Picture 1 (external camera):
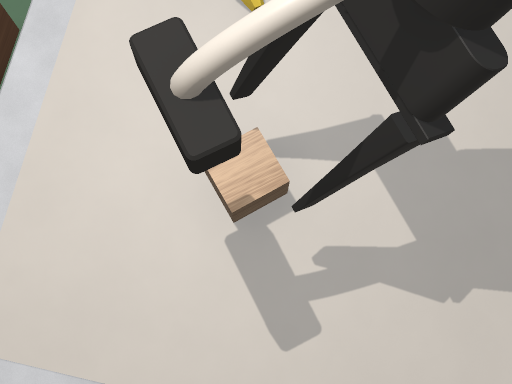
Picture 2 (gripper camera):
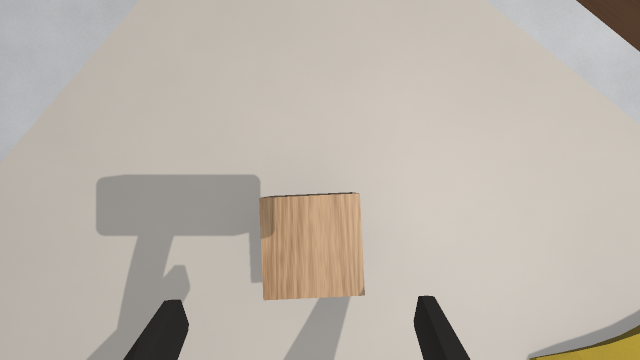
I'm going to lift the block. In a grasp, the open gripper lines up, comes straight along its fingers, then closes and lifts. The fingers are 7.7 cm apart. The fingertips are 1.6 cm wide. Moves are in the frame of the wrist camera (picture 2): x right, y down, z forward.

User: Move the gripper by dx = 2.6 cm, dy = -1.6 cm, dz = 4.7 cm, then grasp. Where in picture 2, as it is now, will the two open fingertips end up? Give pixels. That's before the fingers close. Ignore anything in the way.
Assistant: [280, 237] and [438, 235]

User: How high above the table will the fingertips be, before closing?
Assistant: 1.5 cm

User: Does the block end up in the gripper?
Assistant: No

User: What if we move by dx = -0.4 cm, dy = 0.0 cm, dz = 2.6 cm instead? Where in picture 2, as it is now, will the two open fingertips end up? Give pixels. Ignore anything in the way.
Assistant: [203, 285] and [387, 282]

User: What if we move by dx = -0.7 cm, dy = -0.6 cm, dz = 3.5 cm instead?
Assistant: [203, 266] and [375, 263]

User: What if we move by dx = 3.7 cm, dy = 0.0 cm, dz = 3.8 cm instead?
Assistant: [301, 276] and [469, 273]
